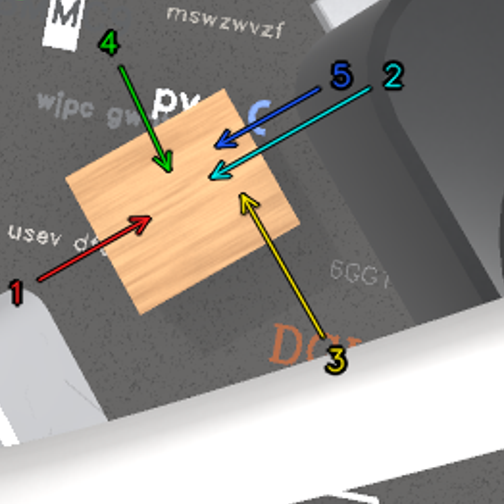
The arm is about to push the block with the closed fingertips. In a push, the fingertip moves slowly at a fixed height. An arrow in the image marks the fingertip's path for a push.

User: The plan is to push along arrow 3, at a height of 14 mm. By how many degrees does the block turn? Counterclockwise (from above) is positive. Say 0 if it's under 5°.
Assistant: 24

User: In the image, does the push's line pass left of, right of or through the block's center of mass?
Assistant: Right of it

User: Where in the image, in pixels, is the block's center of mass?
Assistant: (181, 196)

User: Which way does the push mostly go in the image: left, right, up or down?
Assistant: up

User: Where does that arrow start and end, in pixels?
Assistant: From (323, 336) to (242, 195)
